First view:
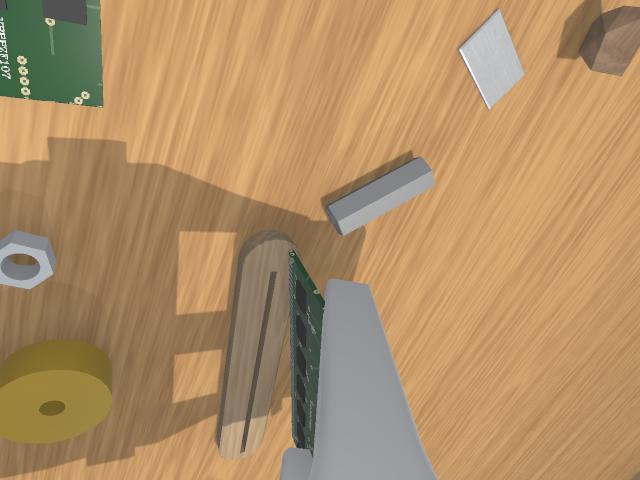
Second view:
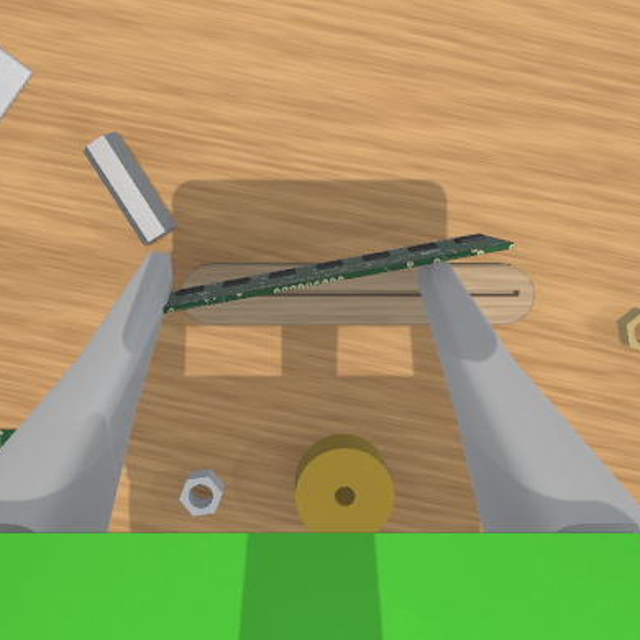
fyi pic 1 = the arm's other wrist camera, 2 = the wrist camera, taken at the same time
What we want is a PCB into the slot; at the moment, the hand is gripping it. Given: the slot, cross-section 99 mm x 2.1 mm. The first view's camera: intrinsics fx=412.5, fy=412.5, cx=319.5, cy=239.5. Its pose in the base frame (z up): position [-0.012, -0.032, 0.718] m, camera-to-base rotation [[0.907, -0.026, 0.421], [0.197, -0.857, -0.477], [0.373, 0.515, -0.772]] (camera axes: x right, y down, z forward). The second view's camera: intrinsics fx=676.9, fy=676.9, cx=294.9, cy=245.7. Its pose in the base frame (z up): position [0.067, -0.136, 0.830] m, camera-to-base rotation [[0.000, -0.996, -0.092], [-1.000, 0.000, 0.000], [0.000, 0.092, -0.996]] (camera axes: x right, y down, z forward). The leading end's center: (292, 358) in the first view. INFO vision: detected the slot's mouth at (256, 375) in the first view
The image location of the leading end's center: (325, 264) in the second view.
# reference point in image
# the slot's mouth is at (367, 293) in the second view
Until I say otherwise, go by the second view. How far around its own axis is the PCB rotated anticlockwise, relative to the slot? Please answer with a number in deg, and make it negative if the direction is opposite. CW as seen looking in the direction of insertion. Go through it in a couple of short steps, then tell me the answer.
Across its leading end, its midline runs from (180, 291) to (471, 237)
Matched to the slot, that would run from (177, 264) to (473, 264)
So it's rolled about 11° anticlockwise
Final answer: 11
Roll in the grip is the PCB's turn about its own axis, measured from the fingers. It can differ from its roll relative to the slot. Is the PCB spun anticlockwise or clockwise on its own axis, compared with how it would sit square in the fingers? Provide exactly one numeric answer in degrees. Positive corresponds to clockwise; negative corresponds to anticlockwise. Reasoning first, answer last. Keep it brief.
Across its leading end, its midline runs from (180, 291) to (471, 237)
Square in the fingers, that would run from (177, 264) to (473, 264)
So it's rolled about 11° anticlockwise
Final answer: -11
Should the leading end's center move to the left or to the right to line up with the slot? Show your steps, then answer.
Leading end at (325, 264), slot at (367, 293)
Gap along the axis ≈ 6.8 mm
Pushed straight in, it lands at (324, 261)
Its miss has a component of 43.6 px to the left
Scale that way ≈ 3.06 px/mm
Offset = 43.6 / 3.06 = 14.2 mm
Final answer: right
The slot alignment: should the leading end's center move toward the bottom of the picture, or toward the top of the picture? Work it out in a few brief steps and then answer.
Leading end at (325, 264), slot at (367, 293)
Gap along the axis ≈ 6.8 mm
Pushed straight in, it lands at (324, 261)
Its miss has a component of 31.6 px toward the top of the picture
Scale that way ≈ 3.04 px/mm
Offset = 31.6 / 3.04 = 10.4 mm
Final answer: down
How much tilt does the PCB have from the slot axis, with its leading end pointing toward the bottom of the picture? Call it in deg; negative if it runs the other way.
0
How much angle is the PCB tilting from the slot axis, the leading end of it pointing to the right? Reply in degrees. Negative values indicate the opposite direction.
0
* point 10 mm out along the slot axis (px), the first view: (262, 396)
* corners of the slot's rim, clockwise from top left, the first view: (270, 277), (276, 276), (245, 449), (240, 450)
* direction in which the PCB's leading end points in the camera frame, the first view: [-0.37, -0.52, 0.77]
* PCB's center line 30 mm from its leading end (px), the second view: (330, 277)
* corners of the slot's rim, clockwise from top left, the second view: (222, 290), (512, 290), (512, 296), (222, 296)
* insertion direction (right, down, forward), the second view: [0.00, -0.09, 1.00]
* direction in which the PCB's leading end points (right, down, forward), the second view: [0.00, -0.09, 1.00]
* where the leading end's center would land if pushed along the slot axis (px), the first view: (286, 345)
